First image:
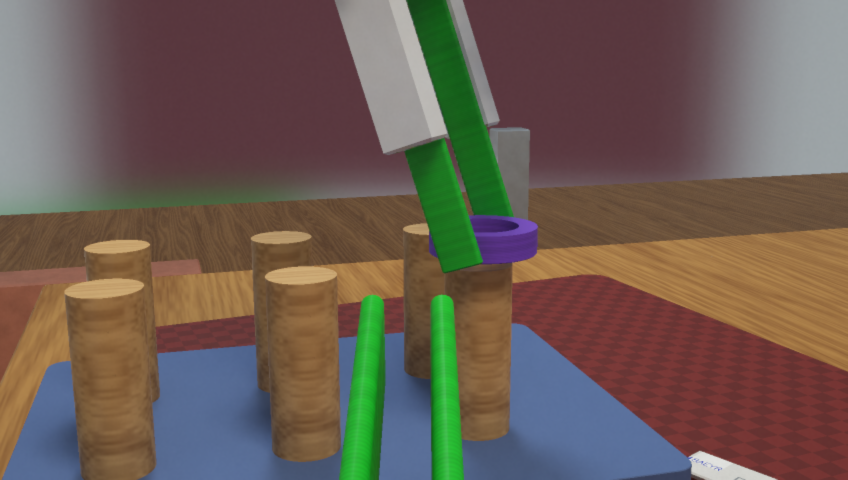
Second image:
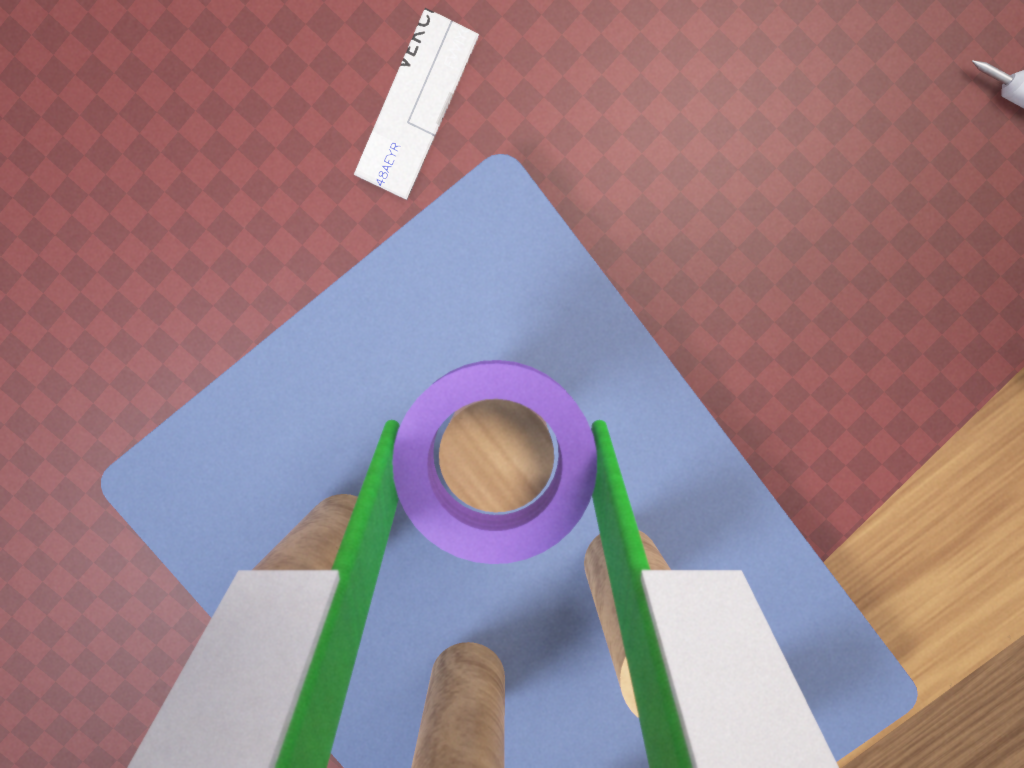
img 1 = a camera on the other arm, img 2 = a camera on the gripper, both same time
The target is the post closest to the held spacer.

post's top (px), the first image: (478, 263)
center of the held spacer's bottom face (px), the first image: (482, 251)
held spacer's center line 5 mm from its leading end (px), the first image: (482, 237)
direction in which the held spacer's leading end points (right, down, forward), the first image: [0.00, 0.98, 0.21]
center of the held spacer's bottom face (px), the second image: (495, 454)
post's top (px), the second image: (496, 456)
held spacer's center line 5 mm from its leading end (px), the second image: (495, 460)
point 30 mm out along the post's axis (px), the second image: (493, 500)
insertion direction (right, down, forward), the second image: [0.00, -0.11, 0.99]
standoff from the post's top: 0.0044 m
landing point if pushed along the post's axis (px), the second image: (496, 449)
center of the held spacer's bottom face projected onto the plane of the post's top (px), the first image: (482, 263)
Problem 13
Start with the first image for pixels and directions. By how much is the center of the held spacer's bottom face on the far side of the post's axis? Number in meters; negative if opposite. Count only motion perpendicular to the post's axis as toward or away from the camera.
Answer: -0.0004
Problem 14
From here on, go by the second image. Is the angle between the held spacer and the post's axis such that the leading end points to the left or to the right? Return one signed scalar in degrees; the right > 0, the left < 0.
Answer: 0
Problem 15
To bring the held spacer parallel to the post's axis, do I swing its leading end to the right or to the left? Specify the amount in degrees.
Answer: 0°
